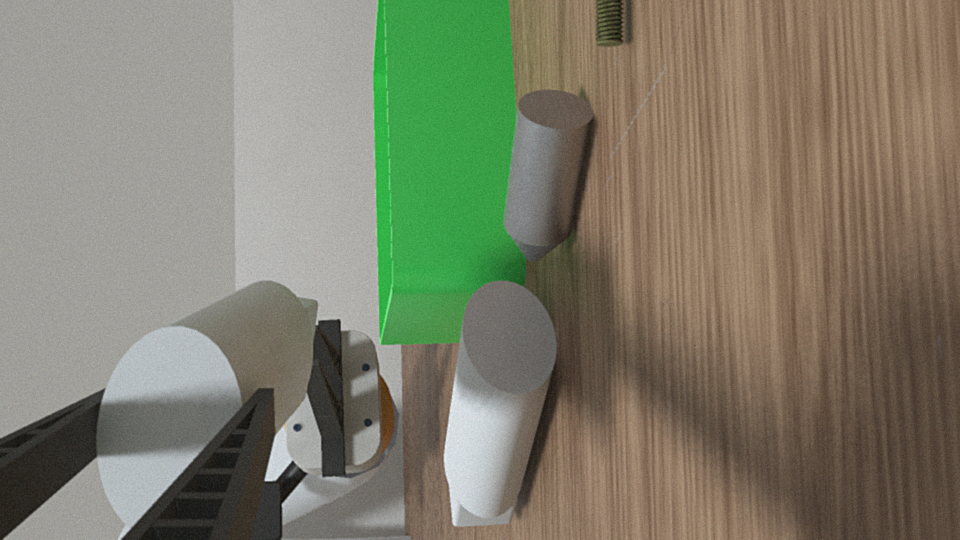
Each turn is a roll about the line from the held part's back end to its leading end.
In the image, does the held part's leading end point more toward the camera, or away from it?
away
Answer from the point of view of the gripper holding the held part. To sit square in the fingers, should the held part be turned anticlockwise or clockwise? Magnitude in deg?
anticlockwise, 9 deg
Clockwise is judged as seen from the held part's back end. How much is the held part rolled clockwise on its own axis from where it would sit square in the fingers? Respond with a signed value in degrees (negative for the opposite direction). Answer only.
9
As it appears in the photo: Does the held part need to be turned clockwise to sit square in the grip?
no
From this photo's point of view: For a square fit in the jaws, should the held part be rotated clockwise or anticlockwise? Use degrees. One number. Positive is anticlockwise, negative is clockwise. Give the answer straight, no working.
9
